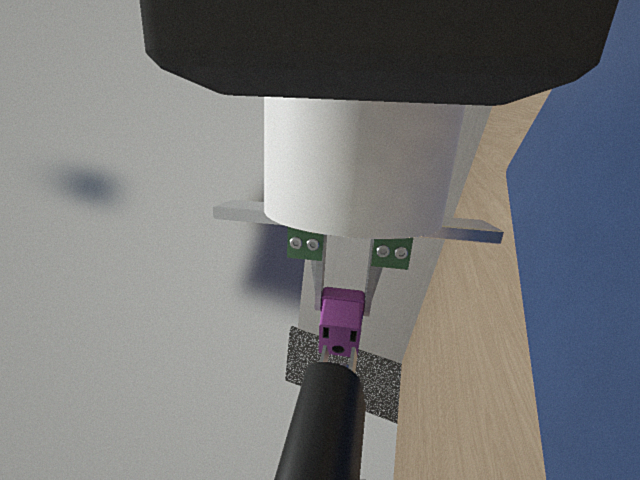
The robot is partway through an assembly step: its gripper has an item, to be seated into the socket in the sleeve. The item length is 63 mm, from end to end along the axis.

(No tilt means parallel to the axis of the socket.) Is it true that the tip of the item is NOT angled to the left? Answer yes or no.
yes
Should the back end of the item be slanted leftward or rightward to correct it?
It should be slanted rightward.
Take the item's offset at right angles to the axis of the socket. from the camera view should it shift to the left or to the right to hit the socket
to the left
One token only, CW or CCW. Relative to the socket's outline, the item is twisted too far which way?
CCW
